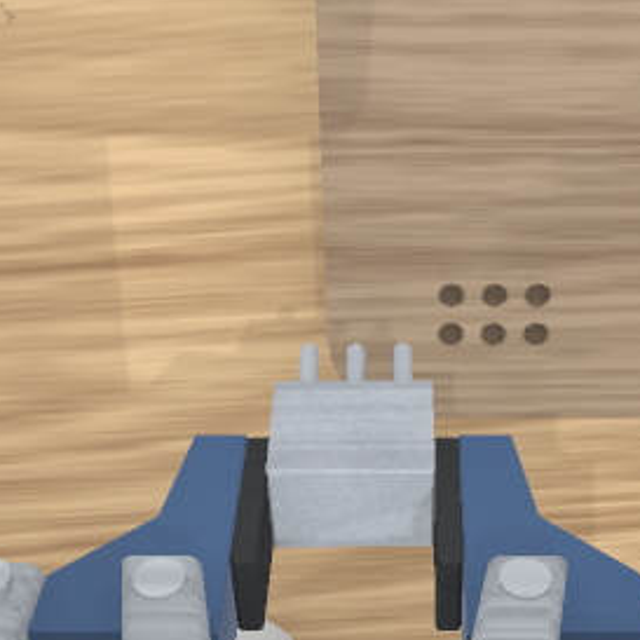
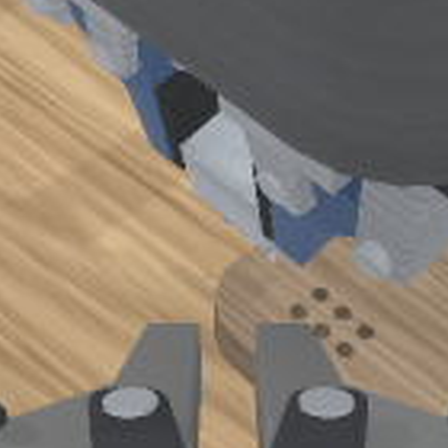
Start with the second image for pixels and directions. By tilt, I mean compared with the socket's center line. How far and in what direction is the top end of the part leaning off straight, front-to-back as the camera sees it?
10° toward the camera
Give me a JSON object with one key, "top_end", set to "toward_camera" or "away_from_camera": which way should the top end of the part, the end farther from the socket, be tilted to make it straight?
{"top_end": "away_from_camera"}
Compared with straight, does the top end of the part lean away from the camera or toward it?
toward
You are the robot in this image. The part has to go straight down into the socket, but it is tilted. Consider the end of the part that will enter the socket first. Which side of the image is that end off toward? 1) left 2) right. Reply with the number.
2
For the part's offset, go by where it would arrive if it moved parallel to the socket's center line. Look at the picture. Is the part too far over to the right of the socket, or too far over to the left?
left
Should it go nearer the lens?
Yes
